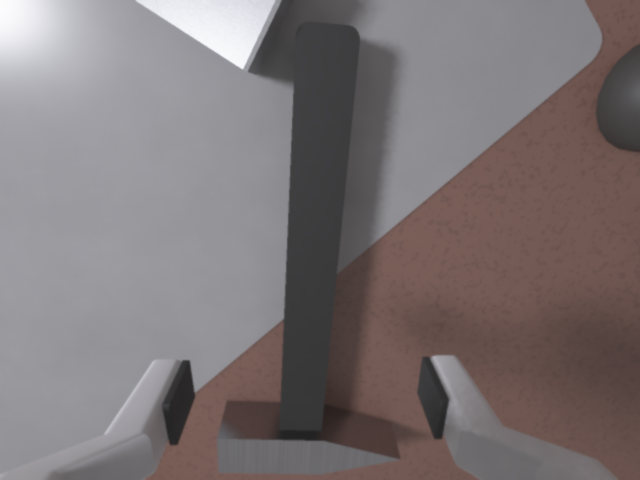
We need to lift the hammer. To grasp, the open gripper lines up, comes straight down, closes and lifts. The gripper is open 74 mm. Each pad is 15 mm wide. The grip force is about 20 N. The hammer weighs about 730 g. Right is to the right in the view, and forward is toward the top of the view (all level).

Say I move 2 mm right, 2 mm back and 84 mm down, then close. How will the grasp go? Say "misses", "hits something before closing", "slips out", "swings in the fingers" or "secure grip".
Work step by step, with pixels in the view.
Open fingertips: (242, 267) and (378, 267)
Their height above the table: 17 mm
Way in: clear.
The fingers overlap it by 6 mm from their tips.
Width at the pads: 27 mm
Once gripped, the pads press on it head-on.
Weight: about 730 g
Center of mass: (295, 420), 114 mm horizontally from the middle of where it's gripped
That's more twist than the pads can resist.
Answer: swings in the fingers

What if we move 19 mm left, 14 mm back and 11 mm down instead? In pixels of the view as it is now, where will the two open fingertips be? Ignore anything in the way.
(152, 387) and (355, 384)

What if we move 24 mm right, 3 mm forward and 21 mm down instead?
(271, 330) and (464, 328)

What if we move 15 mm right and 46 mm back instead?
(249, 474) and (445, 469)

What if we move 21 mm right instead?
(257, 376) and (480, 373)
